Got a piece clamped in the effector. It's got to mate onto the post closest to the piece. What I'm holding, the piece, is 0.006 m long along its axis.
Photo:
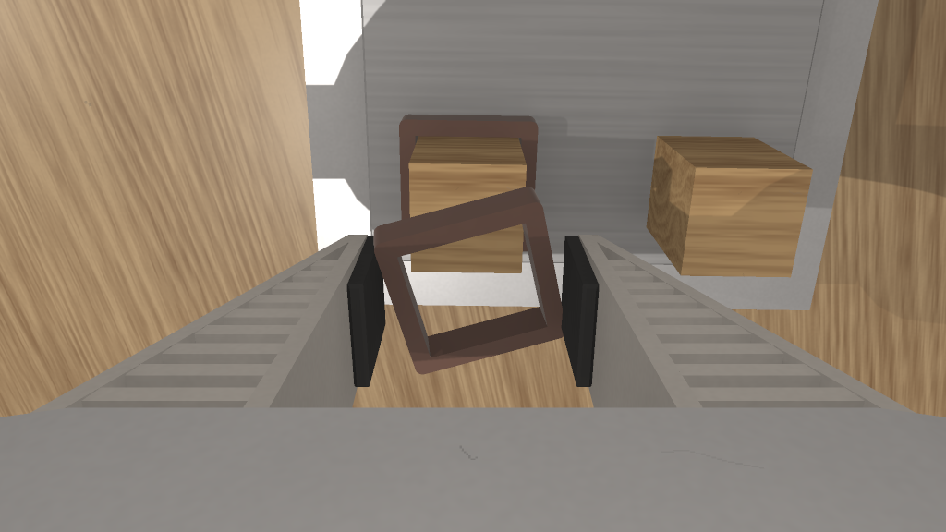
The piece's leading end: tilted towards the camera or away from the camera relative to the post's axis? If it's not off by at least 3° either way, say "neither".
Towards

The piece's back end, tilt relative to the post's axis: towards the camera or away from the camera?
Away

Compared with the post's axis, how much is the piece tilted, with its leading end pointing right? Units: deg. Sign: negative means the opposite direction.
-8

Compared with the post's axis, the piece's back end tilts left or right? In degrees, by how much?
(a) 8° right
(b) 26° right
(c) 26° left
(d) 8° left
a

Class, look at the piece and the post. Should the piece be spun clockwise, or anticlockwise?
clockwise

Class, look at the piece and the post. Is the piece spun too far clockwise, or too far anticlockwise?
anticlockwise

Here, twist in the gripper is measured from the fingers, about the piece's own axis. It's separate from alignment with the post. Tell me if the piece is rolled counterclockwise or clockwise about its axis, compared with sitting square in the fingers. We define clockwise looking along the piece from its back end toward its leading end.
Counterclockwise

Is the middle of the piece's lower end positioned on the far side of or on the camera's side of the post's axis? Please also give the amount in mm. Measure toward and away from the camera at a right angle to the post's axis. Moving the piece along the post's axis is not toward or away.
8.3 mm to the far side

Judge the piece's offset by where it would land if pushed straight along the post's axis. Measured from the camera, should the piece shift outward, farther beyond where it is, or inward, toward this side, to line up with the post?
Inward
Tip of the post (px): (467, 220)
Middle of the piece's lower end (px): (470, 274)
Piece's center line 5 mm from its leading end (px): (474, 289)
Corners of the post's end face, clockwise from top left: (408, 163), (526, 165), (521, 273), (411, 271)
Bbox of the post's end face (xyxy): [408, 163, 526, 273]
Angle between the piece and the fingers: 11°
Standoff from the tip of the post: 4.8 mm
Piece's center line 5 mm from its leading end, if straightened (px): (470, 285)
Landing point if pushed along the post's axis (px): (470, 263)
